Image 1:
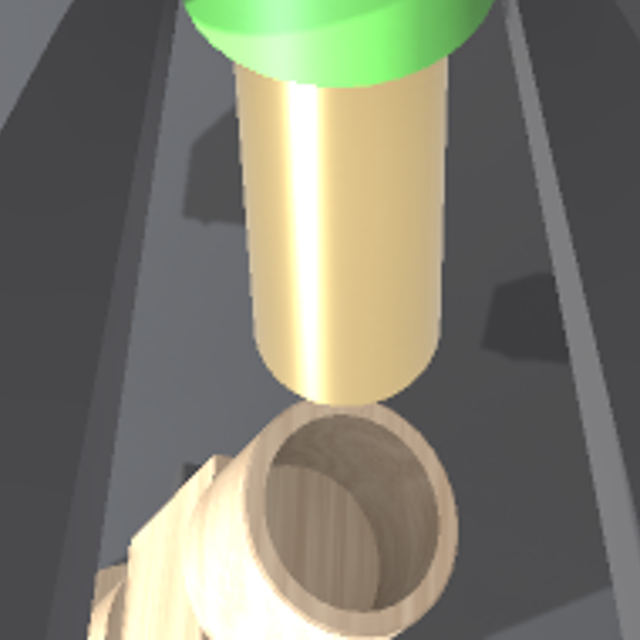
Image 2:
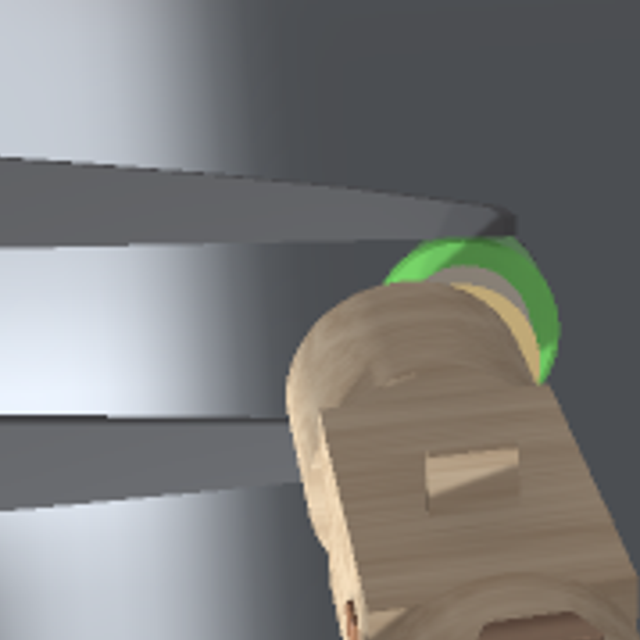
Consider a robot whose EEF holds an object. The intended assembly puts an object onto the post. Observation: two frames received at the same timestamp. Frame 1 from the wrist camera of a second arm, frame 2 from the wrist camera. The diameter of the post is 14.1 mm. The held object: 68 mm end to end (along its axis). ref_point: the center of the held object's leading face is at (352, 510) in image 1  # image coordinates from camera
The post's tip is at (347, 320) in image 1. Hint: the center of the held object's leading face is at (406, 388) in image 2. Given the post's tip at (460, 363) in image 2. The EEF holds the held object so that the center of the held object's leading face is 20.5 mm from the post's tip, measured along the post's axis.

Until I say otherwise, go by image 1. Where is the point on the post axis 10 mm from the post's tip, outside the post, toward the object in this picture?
(348, 393)
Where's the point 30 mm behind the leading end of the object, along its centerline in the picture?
(231, 612)
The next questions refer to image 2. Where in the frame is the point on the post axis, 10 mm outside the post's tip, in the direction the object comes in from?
(459, 374)
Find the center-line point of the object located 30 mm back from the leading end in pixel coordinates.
(475, 598)
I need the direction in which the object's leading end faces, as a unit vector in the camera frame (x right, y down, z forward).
[-0.24, -0.46, 0.85]
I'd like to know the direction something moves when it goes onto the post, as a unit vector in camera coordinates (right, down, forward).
[-0.06, -0.10, 0.99]
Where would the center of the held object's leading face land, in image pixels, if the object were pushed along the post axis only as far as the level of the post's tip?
(415, 364)
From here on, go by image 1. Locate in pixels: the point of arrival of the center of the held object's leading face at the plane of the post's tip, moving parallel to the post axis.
(349, 368)
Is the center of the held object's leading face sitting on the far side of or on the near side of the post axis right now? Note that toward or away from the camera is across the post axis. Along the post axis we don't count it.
Near side
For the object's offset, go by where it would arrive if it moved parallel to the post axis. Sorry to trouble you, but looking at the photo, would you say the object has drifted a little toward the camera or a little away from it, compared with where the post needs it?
toward
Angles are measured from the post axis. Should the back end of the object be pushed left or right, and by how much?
Right, 22.2°
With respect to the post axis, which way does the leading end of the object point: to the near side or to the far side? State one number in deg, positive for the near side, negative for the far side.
10.6
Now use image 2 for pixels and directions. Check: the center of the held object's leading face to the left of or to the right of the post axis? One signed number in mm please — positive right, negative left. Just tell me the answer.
-4.0
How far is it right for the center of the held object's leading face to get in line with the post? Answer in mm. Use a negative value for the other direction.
4.0
